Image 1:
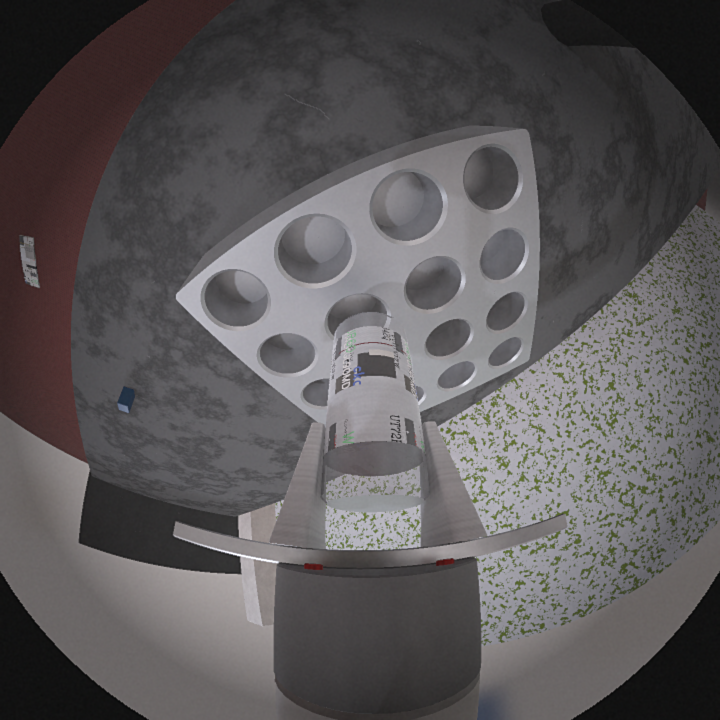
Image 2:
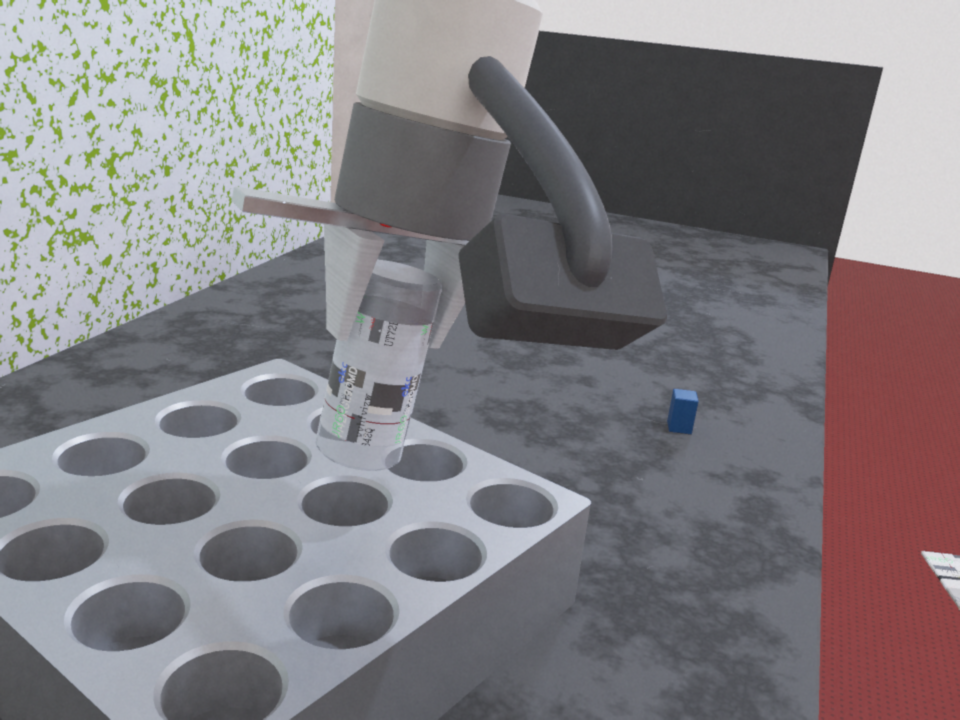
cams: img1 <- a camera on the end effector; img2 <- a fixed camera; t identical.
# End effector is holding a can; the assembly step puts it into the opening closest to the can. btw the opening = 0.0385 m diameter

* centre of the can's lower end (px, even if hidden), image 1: (370, 338)
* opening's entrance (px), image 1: (358, 322)
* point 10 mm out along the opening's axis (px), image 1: (361, 332)
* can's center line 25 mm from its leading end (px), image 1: (371, 377)
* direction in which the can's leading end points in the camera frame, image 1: [0.00, -0.74, 0.68]
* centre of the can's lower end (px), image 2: (357, 453)
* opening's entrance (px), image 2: (345, 499)
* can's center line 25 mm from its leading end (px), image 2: (369, 398)
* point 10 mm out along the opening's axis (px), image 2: (346, 480)
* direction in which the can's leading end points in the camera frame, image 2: [-0.24, 0.92, 0.29]
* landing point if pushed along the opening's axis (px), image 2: (355, 515)
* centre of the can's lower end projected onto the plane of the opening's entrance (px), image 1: (358, 304)
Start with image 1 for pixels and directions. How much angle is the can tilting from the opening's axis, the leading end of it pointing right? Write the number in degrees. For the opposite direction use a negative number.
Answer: 11
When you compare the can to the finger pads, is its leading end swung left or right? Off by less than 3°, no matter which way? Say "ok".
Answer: ok
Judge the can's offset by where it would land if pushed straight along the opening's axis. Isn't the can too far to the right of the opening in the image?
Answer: Yes
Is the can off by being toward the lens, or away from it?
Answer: Toward the lens, 13.2 mm.
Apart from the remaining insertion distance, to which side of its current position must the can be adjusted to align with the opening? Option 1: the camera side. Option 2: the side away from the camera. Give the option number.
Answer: 2
